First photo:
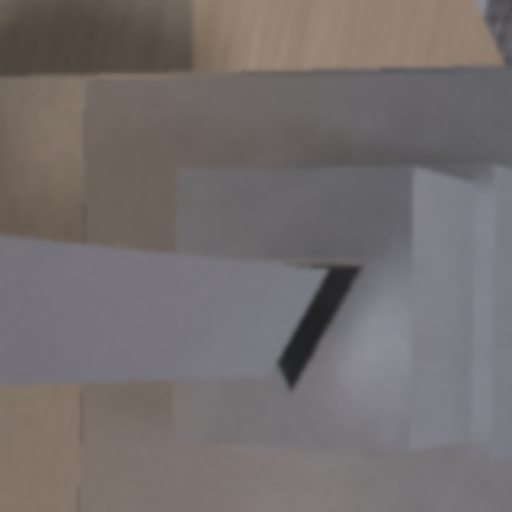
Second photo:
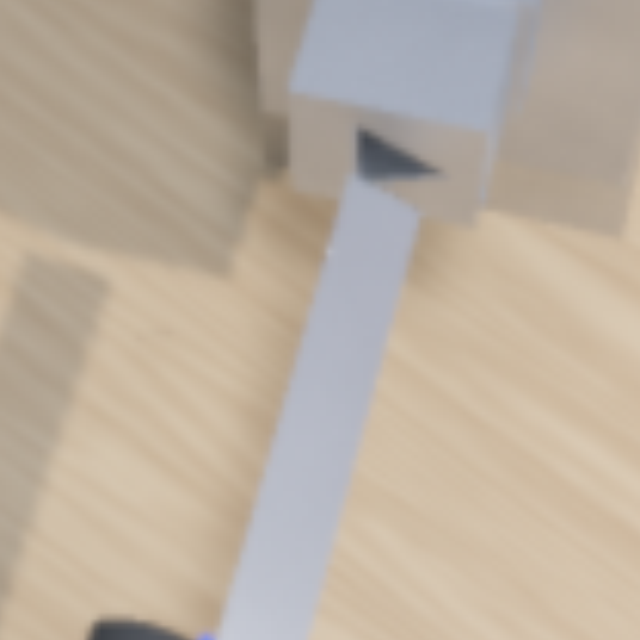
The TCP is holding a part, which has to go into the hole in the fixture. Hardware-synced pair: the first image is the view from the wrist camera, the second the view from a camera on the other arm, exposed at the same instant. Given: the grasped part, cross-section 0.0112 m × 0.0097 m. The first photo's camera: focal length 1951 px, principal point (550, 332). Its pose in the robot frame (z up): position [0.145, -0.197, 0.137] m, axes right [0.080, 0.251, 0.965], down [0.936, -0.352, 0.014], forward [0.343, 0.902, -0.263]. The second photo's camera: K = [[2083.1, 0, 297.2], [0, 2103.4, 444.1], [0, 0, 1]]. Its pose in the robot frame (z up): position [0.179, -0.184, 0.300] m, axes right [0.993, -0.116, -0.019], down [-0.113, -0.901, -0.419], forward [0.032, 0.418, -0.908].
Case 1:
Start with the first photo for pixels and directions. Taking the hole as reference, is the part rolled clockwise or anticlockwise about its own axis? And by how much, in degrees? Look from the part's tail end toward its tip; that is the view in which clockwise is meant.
0°

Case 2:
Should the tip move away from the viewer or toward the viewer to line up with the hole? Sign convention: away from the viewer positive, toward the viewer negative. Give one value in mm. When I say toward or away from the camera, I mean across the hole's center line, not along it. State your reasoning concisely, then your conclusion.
The first photo: tip at (271, 305), hole at (291, 306)
The second photo: tip at (374, 199), hole at (385, 162)
Let g be the gap along the axis, d the offset away from the first photo's camera, and s the offset downward in the first photo
s ≈ -0.1 mm
In the first photo it looks 1.8 mm out along the axis: 0.39 g + 0.92 d = 1.8
In the second photo it looks 4.9 mm out along the axis: 0.85 g + 0.52 d - 0.05 s = 4.9
Solving: g = 6.2 mm, d = -0.7 mm
Final answer: 0.7
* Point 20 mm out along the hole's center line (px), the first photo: (197, 301)
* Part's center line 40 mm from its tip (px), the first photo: (45, 293)
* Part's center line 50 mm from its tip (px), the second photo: (277, 547)
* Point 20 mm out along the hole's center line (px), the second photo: (348, 292)
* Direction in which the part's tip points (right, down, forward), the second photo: [0.25, -0.88, 0.40]
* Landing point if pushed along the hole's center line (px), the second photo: (385, 159)
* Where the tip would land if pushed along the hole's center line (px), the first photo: (298, 306)
